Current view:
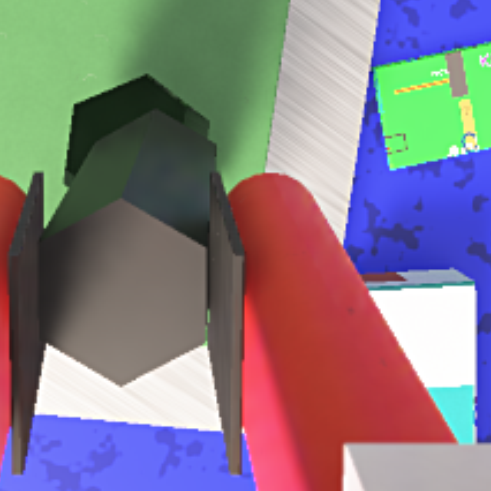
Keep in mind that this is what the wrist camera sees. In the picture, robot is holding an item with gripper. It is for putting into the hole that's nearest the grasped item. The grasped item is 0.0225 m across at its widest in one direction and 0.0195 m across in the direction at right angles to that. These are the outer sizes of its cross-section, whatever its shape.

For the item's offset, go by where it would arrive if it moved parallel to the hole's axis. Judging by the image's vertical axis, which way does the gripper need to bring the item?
Up
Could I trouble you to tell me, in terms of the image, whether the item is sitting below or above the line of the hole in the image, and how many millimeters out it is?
Below, 3.7 mm
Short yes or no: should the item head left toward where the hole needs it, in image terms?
Yes
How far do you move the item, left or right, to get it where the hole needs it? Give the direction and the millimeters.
2.8 mm left
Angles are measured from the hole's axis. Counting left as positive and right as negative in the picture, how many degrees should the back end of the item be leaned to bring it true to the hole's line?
-11°
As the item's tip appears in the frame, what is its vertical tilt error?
Tip tilted up
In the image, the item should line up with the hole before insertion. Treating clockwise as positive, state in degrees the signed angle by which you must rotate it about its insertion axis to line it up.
+8°
